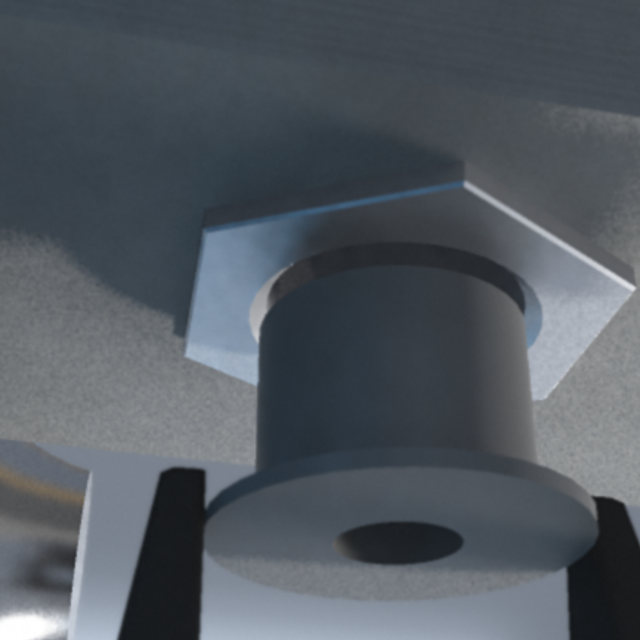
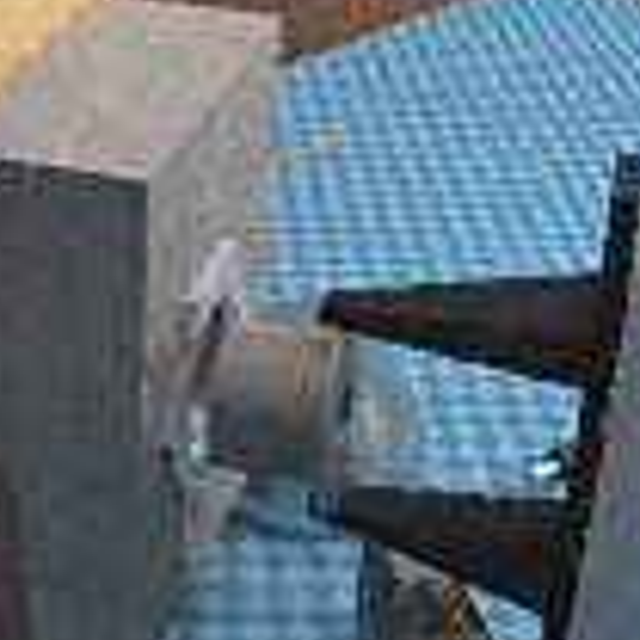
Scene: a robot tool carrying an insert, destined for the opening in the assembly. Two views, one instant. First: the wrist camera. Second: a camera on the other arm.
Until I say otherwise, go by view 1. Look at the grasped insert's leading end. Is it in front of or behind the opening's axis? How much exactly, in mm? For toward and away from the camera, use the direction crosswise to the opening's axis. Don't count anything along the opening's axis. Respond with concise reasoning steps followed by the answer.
View 1: leading end at (391, 338), opening at (394, 325)
View 2: leading end at (226, 394), opening at (212, 374)
Let g be the gap along the axis, d the offset away from view 1's camera, and s the offset to the right in view 1
s ≈ -0.4 mm
In view 1 it looks 1.5 mm out along the axis: 0.86 g + 0.51 d = 1.5
In view 2 it looks 3.5 mm across the axis (down is positive): -0.73 d - 0.68 s = 3.5
Solving: g = 4.4 mm, d = -4.4 mm
So: In front, 4.4 mm
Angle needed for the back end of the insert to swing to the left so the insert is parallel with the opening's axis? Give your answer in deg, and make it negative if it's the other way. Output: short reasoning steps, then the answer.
Leading end at (391, 338)
20 mm back along its center line: (396, 494)
If it were straight, that would be at (390, 494)
The difference has a component of 5.9 px to the right
At about 9.0 px/mm, that's 5.9 / 9.0 = 0.7 mm
Its back end leans asin(0.7 / 20) = 2° that way, so its leading end points to the left
So: +2
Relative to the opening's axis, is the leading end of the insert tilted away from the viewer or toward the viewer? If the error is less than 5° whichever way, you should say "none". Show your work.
If it were straight, the insert would be seen about 60° from end-on
It's seen about 60° from end-on
Its back end leans 60 - 60 = 0°
So: none
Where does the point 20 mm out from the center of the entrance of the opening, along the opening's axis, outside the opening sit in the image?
(394, 474)
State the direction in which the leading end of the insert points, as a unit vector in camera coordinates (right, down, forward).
[0.00, -0.89, 0.46]
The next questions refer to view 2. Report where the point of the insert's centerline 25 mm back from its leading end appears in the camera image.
(341, 414)
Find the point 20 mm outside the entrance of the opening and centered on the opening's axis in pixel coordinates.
(303, 392)
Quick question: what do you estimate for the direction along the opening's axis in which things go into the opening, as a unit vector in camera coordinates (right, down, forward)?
[-0.93, -0.17, 0.33]
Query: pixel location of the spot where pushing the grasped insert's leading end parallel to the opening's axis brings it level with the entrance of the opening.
(206, 390)
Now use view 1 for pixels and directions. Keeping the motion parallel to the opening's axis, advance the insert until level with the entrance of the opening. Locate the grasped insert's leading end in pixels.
(391, 307)
